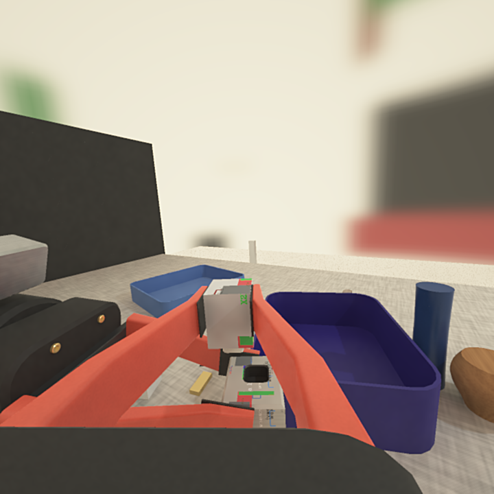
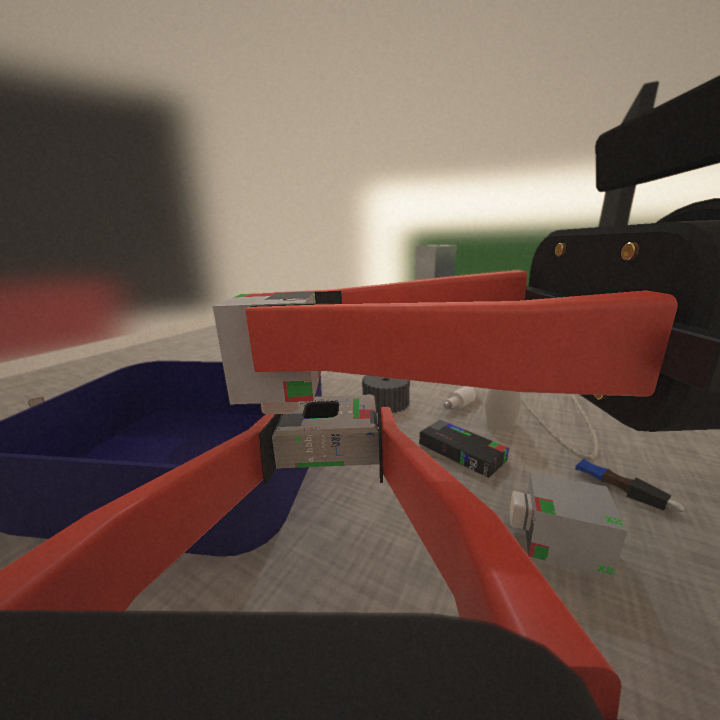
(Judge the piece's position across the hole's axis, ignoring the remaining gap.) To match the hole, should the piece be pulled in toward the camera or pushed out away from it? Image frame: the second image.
Pushed out

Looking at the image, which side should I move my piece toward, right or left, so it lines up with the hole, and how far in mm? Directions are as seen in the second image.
Right, 15.2 mm
